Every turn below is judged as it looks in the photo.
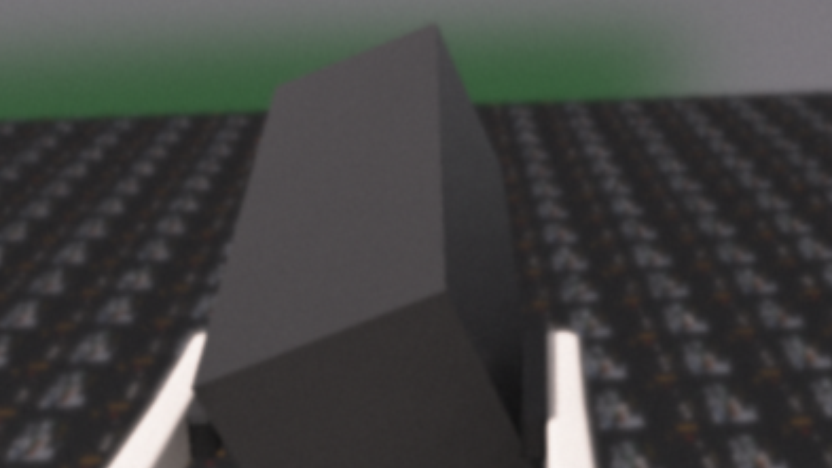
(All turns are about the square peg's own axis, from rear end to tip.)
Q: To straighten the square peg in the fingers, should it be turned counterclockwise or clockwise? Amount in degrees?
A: Clockwise, 21°
